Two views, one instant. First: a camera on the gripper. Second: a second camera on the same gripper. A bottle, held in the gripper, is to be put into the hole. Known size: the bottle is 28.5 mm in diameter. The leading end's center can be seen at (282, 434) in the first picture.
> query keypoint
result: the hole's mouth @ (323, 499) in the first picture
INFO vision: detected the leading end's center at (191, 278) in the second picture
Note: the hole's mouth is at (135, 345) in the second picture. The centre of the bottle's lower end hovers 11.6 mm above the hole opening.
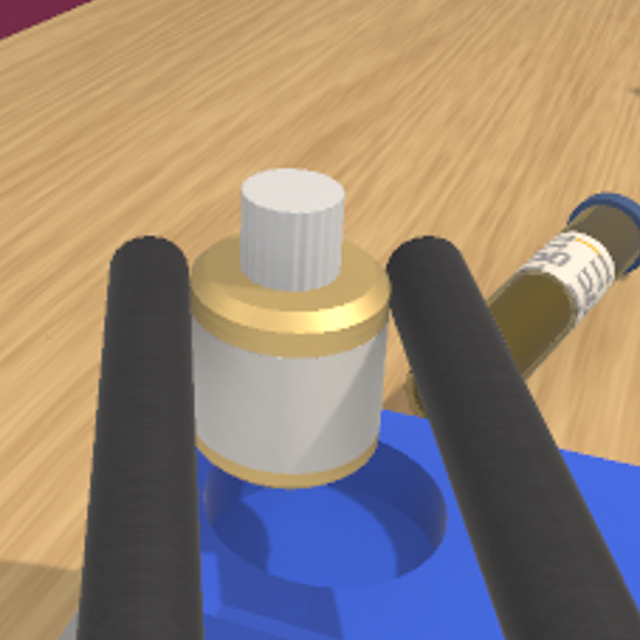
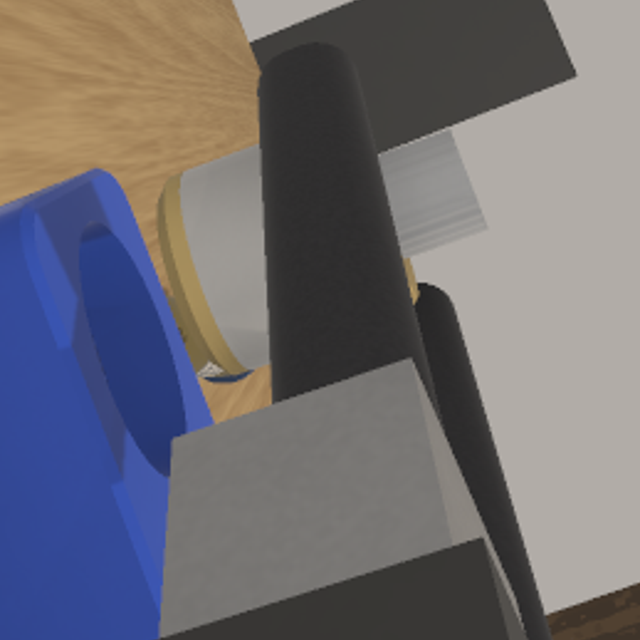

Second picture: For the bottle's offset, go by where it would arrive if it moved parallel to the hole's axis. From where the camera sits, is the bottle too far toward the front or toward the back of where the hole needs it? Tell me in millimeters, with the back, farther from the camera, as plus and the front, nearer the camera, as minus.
-3 mm
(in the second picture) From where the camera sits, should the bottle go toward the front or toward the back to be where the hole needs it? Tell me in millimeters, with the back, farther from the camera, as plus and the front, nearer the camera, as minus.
+3 mm
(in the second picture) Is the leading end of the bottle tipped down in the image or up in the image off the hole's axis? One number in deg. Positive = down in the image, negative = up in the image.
-1
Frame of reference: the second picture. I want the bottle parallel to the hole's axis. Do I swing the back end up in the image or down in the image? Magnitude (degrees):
up, 1°
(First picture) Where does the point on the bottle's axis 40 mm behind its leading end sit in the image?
(292, 195)
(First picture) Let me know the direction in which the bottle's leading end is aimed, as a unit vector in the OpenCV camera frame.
[0.00, 0.94, 0.35]
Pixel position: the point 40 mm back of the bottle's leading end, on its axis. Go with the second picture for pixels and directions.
(462, 181)
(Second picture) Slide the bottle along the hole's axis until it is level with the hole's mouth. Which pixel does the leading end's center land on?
(116, 307)
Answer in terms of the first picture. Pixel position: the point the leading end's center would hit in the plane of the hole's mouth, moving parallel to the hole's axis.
(280, 498)
